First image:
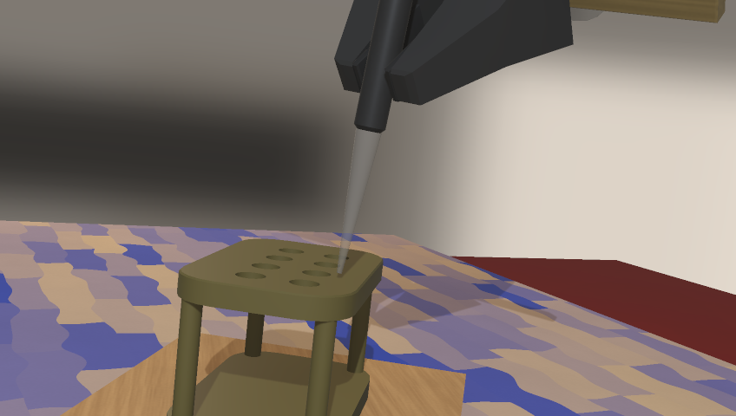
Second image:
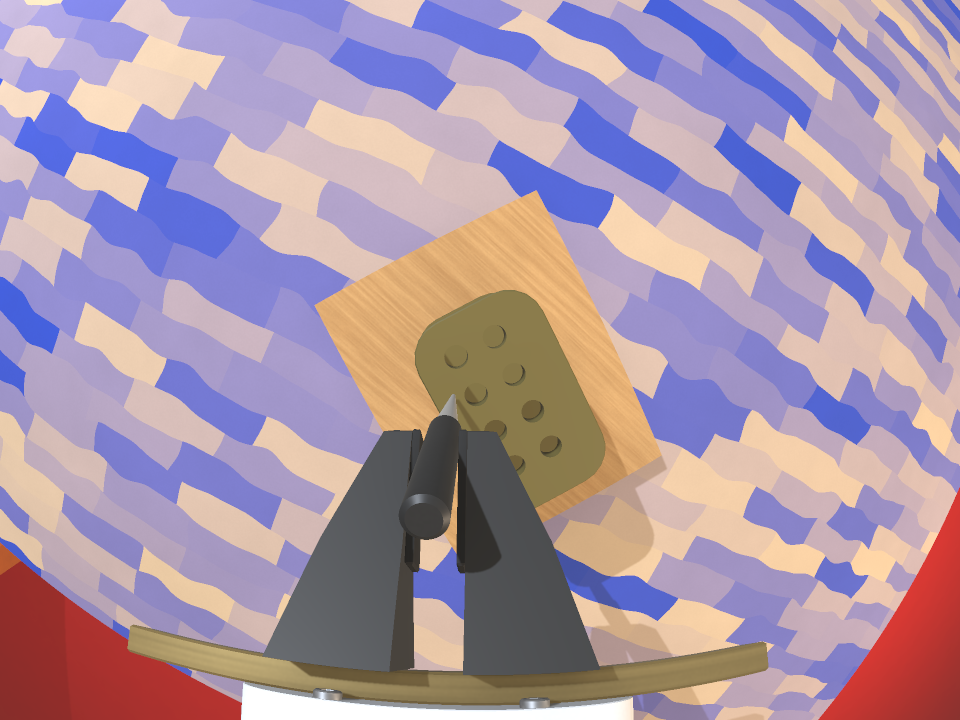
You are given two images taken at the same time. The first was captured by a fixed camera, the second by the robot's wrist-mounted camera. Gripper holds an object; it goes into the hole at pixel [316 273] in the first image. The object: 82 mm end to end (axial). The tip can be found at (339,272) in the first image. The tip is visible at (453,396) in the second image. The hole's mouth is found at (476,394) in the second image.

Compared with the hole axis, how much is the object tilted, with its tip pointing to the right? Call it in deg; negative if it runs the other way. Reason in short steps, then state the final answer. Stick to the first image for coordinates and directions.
Tip at (339,272)
50 mm back along its center line: (381,70)
If it were straight, that would be at (361,67)
The difference has a component of 20.0 px to the right
At about 4.21 px/mm, that's 20.0 / 4.21 = 4.8 mm
Its rear end leans asin(4.8 / 50) = 6° that way, so its tip points to the left
Final answer: -6
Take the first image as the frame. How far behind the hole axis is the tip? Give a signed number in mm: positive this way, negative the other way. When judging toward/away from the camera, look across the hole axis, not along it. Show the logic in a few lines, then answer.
Tip at (339,272), hole at (316,273)
Gap along the axis ≈ 1.6 mm
Pushed straight in, it lands at (338,279)
Its miss has a component of 3.5 px toward the viewer
Scale that way ≈ 0.81 px/mm
Offset = 3.5 / 0.81 = 4.3 mm
Final answer: -4.3
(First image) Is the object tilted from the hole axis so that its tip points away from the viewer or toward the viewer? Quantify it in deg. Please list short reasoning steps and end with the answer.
If it were straight, the object would be seen about 79° from end-on
It's seen about 78° from end-on
Its rear end leans 79 - 78 = 1° toward the viewer, so its tip points away from the viewer
Final answer: 1 degree away
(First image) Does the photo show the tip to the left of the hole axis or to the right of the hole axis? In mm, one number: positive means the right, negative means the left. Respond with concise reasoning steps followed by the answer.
Tip at (339,272), hole at (316,273)
Gap along the axis ≈ 1.6 mm
Pushed straight in, it lands at (338,279)
Its miss has a component of 22.5 px to the right
Scale that way ≈ 4.04 px/mm
Offset = 22.5 / 4.04 = 5.6 mm
Final answer: 5.6
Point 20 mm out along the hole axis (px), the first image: (324,194)
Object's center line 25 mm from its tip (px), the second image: (448,418)
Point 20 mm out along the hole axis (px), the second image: (481,407)
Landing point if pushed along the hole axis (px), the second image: (453,395)
